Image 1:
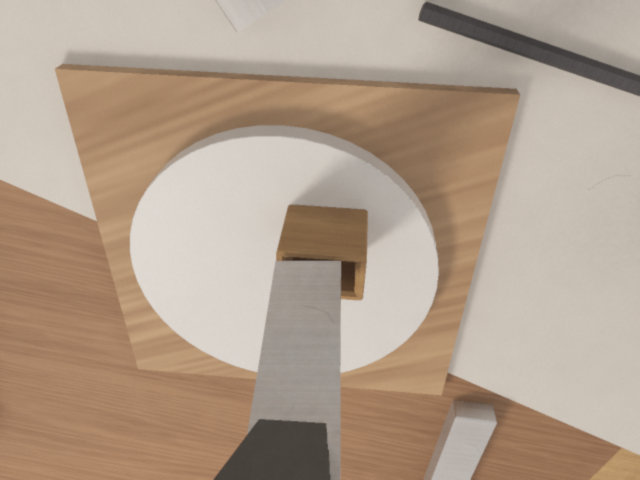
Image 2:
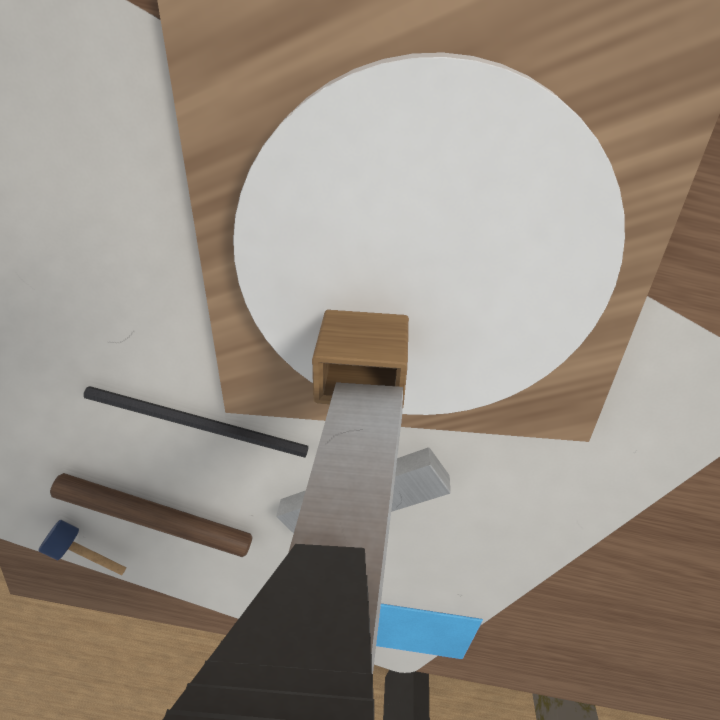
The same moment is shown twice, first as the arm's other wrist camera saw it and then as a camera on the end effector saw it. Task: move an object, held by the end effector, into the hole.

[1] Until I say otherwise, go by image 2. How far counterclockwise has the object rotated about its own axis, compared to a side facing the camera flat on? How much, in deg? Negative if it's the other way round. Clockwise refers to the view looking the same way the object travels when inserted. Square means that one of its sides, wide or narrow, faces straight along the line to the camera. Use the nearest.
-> 9.2
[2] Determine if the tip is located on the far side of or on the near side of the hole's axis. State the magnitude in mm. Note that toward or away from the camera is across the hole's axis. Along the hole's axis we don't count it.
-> Far side, 2.4 mm
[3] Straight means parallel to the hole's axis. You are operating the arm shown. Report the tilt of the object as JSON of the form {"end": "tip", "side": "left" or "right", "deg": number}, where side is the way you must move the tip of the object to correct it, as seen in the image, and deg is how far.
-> {"end": "tip", "side": "left", "deg": 3.0}
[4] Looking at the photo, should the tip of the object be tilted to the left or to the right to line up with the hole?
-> To the left.
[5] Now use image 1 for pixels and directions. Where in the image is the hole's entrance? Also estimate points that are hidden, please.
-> (320, 277)
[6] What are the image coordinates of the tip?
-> (308, 273)
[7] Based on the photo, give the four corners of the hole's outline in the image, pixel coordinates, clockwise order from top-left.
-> (285, 259), (356, 264), (354, 294), (286, 289)
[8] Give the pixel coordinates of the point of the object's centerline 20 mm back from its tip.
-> (304, 327)
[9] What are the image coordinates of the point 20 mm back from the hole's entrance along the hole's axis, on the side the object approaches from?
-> (313, 330)
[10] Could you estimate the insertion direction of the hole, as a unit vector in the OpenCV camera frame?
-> [0.09, -0.59, 0.80]
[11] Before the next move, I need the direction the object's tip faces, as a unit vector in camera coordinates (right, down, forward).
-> [0.03, -0.60, 0.80]
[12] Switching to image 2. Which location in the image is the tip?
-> (369, 397)
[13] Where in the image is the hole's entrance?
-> (358, 384)
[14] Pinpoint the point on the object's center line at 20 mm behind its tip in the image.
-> (359, 451)
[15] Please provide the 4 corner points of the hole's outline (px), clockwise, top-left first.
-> (322, 365), (396, 370), (393, 403), (322, 397)
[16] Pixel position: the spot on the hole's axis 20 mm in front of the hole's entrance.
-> (351, 438)
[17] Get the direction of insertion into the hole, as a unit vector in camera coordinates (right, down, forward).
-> [0.09, -0.59, 0.80]
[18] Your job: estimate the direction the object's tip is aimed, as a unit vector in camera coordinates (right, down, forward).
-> [0.14, -0.58, 0.80]
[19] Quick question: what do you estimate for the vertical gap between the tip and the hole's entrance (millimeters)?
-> 1.7 mm
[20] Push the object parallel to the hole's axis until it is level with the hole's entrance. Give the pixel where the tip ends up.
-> (370, 392)
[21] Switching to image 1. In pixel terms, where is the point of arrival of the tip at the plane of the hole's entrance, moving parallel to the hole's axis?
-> (309, 269)
